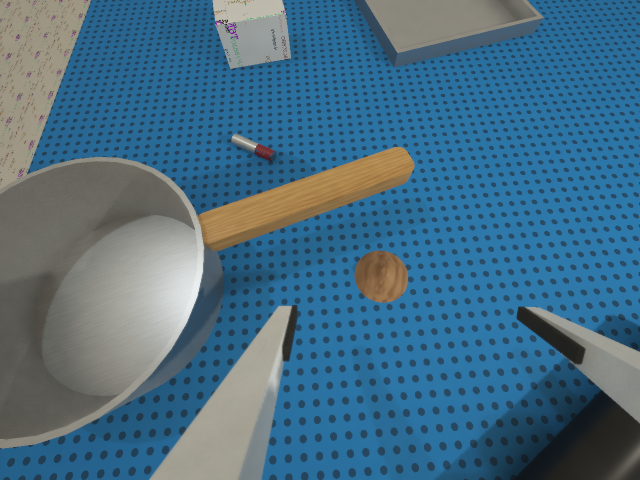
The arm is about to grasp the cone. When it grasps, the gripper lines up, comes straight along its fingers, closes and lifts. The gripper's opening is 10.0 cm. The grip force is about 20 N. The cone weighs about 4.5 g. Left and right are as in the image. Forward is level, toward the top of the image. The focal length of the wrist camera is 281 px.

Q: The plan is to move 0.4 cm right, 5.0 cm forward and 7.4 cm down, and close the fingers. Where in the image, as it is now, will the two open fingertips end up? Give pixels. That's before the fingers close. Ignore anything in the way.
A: (313, 257) and (443, 257)

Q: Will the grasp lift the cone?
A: No.
